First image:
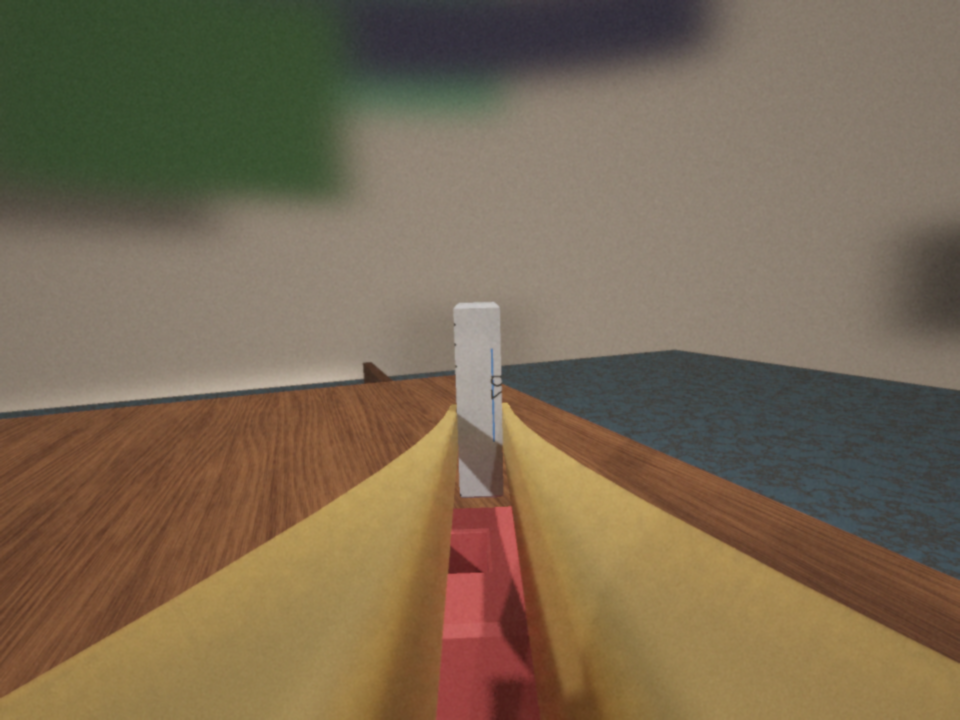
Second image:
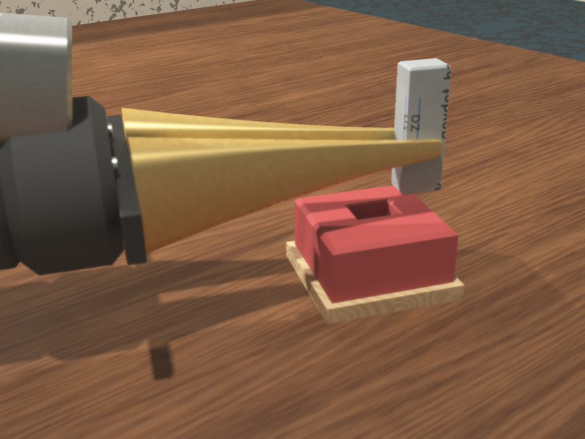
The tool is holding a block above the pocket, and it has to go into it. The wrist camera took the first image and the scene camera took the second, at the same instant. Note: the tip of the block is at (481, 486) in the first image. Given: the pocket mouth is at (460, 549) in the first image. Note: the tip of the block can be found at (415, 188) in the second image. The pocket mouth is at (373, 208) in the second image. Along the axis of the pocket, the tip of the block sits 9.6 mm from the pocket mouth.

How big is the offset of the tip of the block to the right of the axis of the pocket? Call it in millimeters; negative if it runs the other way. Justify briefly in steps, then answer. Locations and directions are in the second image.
Tip at (415, 188), pocket at (373, 208)
Gap along the axis ≈ 9.6 mm
Pushed straight in, it lands at (414, 209)
Its miss has a component of 40.7 px to the right
Scale that way ≈ 2.48 px/mm
Offset = 40.7 / 2.48 = 16.4 mm
Answer: 16.4
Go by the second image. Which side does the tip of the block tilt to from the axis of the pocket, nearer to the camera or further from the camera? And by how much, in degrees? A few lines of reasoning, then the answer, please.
If it were straight, the block would be seen about 66° from end-on
It's seen about 66° from end-on
Its back end leans 66 - 66 = 0°
Answer: 0°
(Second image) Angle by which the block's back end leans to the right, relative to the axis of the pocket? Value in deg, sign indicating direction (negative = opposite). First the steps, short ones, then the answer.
Tip at (415, 188)
50 mm back along its center line: (424, 64)
If it were straight, that would be at (424, 64)
The difference has a component of 0.2 px to the left
At about 2.75 px/mm, that's 0.2 / 2.75 = 0.1 mm
Its back end leans asin(0.1 / 50) = 0° that way
Answer: 0
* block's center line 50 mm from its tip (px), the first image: (476, 305)
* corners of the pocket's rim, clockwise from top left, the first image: (436, 531), (486, 529), (489, 570), (431, 572)
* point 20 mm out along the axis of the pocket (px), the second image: (375, 163)
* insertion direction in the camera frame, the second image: [0.01, 0.89, 0.45]
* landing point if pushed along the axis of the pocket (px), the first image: (482, 518)
